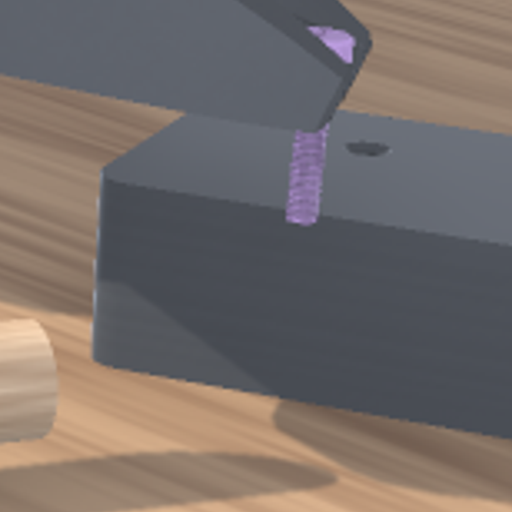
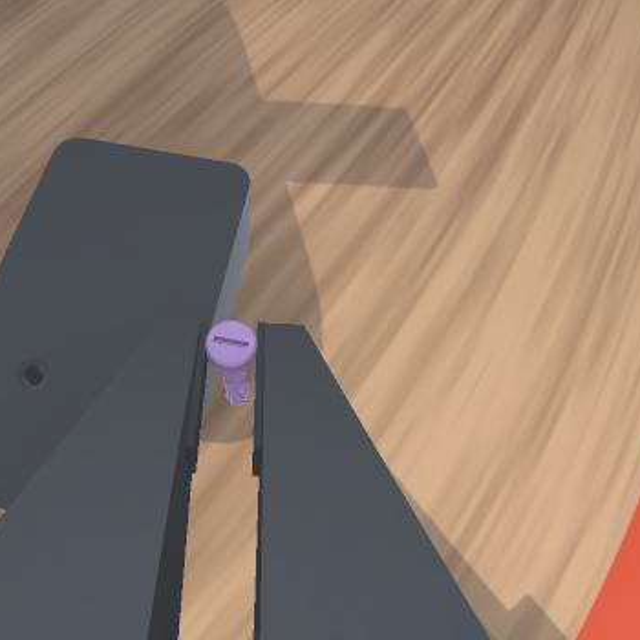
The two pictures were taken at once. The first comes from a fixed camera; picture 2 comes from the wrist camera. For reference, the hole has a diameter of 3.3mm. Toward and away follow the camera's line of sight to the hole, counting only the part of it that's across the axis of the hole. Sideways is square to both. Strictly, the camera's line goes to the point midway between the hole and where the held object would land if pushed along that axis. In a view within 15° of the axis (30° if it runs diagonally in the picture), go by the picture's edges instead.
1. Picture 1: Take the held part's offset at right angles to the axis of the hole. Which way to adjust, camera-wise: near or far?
Far.

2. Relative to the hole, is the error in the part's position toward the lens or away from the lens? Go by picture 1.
Toward the lens

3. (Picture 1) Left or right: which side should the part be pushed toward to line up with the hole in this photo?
right

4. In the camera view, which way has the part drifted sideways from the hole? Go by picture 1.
To the left

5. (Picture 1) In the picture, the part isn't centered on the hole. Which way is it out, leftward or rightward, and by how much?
Leftward, 5.6 mm

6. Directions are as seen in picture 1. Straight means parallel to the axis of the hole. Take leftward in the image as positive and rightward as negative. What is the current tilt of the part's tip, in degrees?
2°

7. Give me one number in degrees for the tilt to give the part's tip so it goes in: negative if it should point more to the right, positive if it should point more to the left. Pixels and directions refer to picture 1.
-2°
